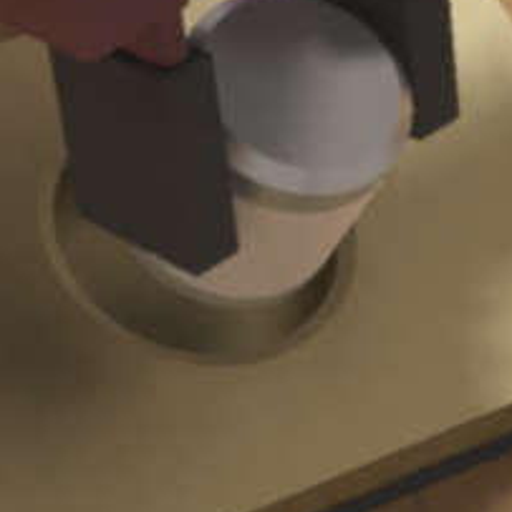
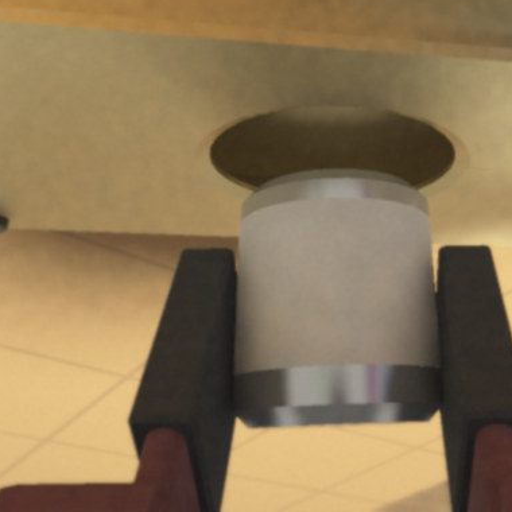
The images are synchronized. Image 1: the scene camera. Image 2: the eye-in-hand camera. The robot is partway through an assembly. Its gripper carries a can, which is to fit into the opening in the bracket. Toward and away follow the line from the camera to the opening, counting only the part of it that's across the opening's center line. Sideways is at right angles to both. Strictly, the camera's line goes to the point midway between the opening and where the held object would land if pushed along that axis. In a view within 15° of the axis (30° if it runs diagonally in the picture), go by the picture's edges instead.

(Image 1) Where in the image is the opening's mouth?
x=198, y=222

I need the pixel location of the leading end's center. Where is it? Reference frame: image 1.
x=217, y=217

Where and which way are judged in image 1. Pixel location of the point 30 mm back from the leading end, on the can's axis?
x=300, y=82

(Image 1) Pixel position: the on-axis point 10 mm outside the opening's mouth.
x=220, y=179

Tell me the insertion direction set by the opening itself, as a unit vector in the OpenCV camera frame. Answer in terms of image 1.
[-0.12, 0.45, 0.88]

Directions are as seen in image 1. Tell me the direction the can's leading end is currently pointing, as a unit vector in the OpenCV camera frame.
[-0.16, 0.44, 0.89]

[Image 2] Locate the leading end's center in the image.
x=334, y=196

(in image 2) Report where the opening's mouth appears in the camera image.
x=333, y=167

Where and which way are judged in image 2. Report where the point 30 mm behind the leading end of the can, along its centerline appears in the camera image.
x=339, y=422

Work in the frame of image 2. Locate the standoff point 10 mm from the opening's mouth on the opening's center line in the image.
x=332, y=234

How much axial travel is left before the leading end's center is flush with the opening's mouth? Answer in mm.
4 mm

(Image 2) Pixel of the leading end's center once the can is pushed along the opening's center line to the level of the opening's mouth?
x=335, y=172

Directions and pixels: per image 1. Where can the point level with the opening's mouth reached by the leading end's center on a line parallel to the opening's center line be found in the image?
x=208, y=232

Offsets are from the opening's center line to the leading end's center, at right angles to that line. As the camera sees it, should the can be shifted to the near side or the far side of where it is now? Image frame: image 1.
the far side

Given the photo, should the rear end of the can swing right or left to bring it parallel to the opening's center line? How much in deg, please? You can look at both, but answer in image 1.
left, 2.4 deg

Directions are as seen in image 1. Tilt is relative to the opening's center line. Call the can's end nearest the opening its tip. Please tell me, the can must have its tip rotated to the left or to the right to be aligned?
To the right.

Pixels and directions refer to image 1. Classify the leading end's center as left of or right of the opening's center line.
right

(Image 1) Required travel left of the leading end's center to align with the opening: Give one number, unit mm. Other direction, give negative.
2
